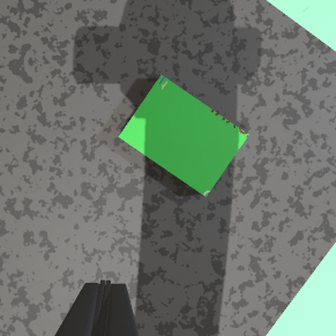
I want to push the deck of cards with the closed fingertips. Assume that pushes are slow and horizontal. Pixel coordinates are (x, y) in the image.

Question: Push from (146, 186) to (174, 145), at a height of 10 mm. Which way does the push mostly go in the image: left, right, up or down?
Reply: up

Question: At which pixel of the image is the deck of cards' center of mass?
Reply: (182, 135)

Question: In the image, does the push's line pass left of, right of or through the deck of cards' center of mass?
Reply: Through it

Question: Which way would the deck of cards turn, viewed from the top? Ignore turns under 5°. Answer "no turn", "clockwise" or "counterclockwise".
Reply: no turn
